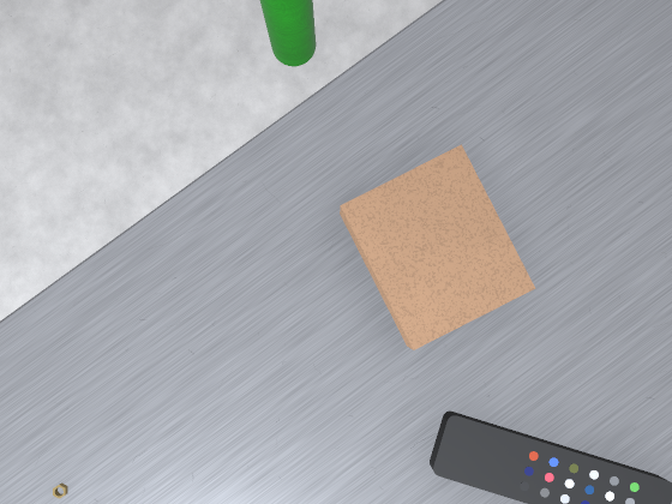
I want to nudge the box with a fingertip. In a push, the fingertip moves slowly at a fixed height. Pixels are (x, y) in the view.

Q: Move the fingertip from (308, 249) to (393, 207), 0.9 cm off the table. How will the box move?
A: It slides, and turns clockwise by about 25° (seen from above).
